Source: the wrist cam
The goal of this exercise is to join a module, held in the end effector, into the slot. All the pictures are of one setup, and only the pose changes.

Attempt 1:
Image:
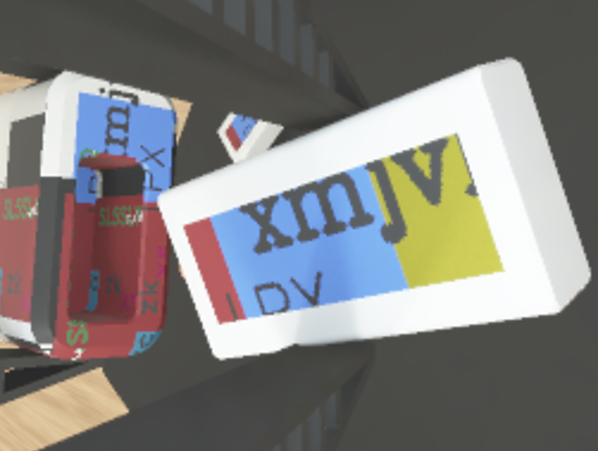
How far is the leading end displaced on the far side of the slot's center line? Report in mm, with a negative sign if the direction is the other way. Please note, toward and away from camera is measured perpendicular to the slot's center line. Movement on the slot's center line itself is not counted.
8.7
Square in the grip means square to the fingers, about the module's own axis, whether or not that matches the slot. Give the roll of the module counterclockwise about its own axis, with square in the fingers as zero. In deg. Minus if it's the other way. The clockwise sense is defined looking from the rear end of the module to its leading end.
15
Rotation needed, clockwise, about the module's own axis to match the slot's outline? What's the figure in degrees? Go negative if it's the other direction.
21

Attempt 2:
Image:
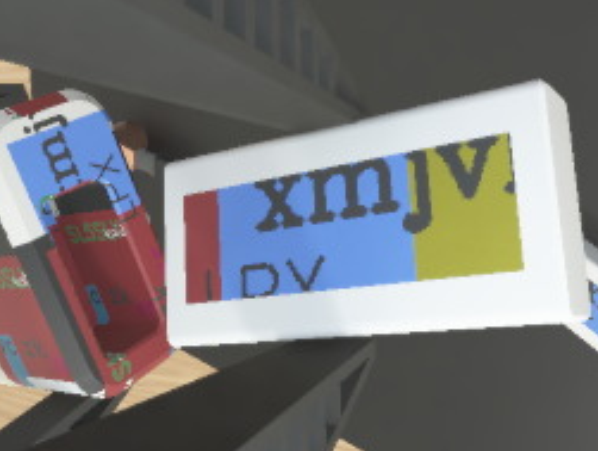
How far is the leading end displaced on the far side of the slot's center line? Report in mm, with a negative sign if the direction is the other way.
3.5
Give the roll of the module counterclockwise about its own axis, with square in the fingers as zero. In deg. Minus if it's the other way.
-7
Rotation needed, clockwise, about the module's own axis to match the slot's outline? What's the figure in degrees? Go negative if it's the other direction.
-29

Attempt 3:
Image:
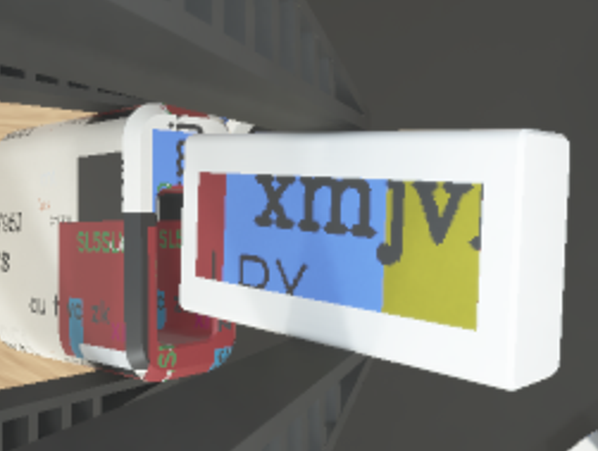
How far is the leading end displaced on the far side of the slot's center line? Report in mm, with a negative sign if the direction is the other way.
-9.8
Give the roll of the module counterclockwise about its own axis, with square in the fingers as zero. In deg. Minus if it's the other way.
0
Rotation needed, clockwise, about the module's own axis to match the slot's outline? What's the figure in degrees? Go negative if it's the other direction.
0

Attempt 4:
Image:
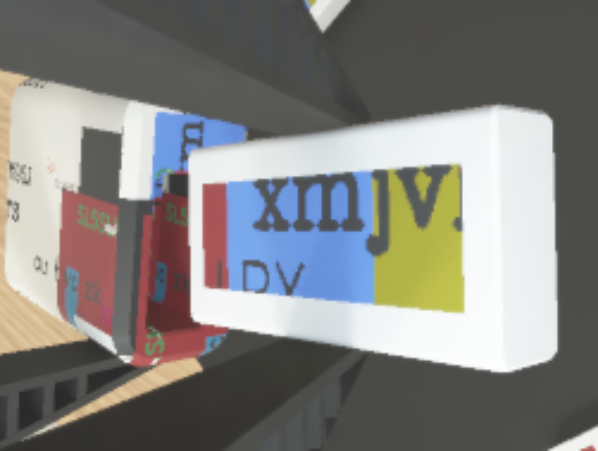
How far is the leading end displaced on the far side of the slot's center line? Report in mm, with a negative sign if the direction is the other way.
-4.1
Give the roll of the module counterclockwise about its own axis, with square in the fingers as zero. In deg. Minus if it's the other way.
0
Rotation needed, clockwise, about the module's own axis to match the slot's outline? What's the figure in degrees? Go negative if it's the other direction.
-1

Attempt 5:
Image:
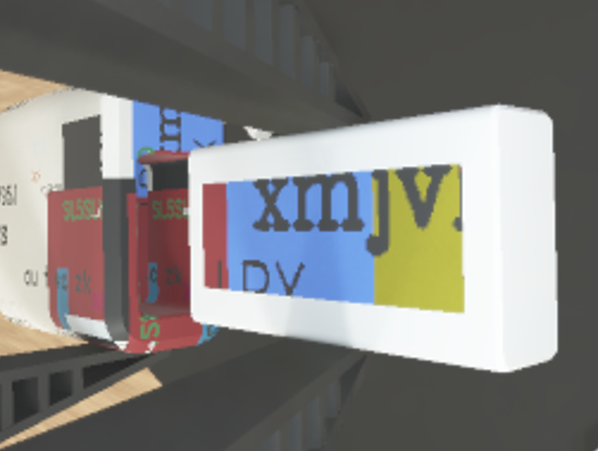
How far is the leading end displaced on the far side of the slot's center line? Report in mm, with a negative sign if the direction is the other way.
0.0
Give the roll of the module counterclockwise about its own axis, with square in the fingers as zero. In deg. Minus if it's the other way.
0
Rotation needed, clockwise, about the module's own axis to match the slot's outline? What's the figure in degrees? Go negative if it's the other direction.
0

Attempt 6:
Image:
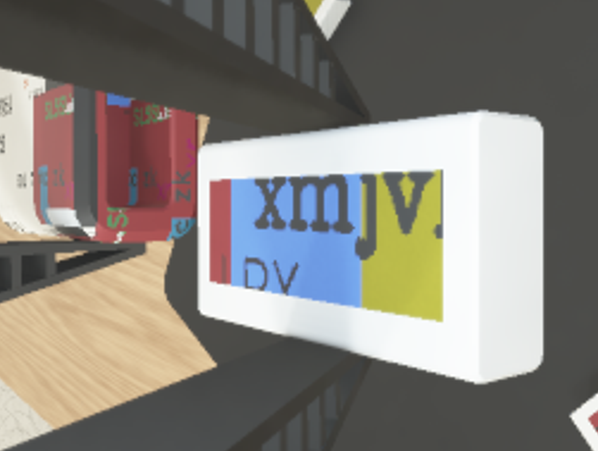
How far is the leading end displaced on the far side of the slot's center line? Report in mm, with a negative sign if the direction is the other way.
3.8
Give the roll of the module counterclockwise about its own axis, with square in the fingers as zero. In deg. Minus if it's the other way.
0
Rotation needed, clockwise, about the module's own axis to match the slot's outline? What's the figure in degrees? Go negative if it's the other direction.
0

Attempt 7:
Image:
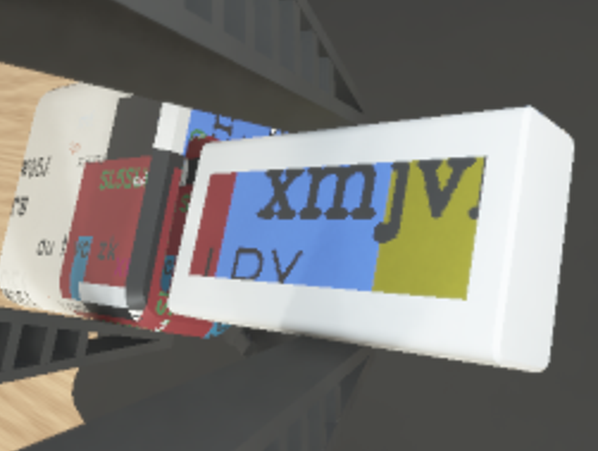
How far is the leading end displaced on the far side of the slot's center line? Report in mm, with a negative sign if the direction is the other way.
-8.0
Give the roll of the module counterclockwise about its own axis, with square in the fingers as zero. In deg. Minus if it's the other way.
-16
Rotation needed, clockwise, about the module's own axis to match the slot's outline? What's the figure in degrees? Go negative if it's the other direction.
-2

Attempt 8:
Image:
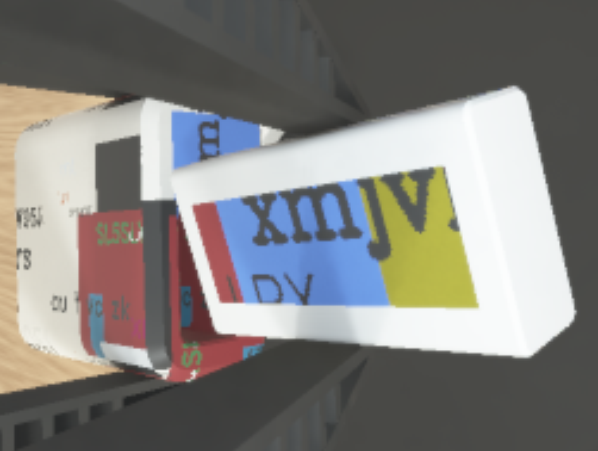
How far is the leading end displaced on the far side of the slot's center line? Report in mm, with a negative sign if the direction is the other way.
-3.1
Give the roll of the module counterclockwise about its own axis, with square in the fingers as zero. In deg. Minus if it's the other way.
16
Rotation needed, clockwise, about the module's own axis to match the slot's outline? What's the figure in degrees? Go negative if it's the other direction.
16
